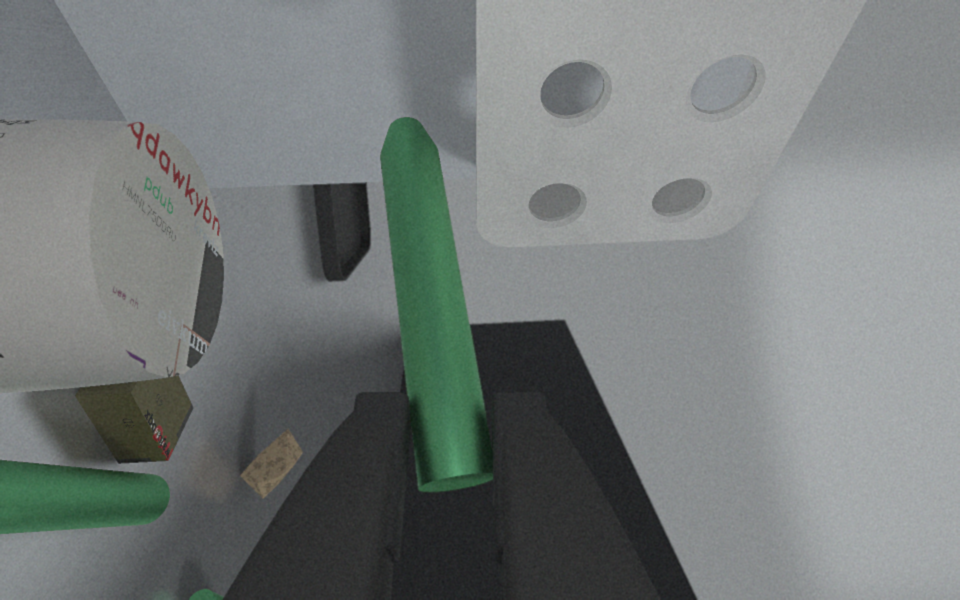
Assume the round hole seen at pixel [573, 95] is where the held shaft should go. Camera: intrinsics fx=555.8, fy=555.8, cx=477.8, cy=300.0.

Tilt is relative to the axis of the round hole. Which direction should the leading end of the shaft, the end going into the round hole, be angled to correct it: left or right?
right

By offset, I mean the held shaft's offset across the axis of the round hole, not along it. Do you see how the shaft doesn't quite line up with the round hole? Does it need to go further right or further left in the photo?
It needs to go further right.

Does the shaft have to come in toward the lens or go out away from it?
in

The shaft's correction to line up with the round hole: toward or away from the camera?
Toward

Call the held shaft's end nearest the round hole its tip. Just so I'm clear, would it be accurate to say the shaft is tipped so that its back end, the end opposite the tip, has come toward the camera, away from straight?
No
